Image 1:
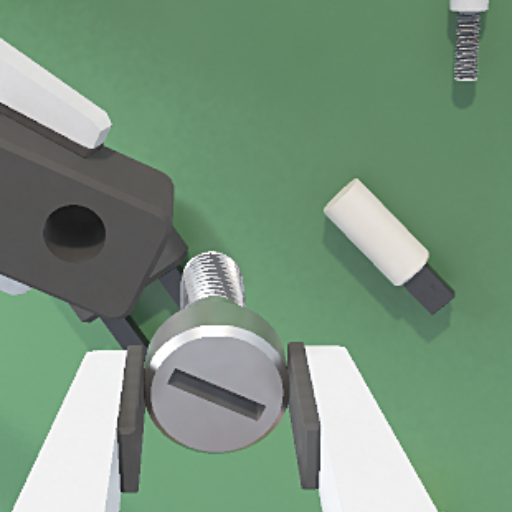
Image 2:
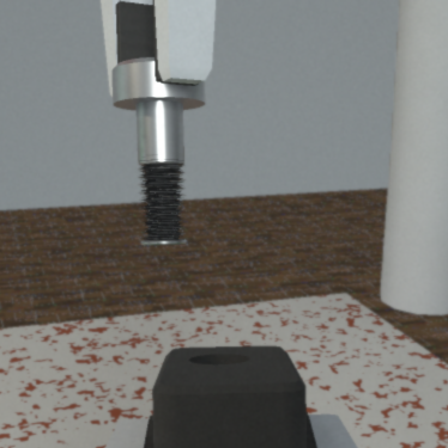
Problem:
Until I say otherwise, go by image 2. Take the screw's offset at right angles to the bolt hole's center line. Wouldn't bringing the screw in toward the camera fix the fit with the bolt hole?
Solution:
Yes

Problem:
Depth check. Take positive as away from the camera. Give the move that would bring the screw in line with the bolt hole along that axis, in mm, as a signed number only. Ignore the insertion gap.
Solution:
-17.7

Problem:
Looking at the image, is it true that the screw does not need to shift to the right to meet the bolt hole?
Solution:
No
